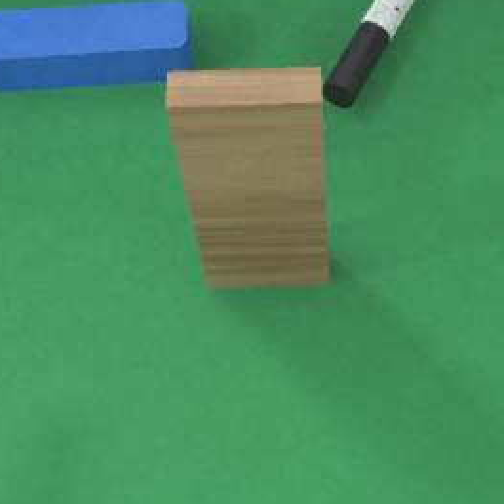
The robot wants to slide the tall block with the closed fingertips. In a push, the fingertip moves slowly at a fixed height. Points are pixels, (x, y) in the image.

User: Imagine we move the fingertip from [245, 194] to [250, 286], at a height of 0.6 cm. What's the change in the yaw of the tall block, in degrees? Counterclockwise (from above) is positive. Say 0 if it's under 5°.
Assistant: 56
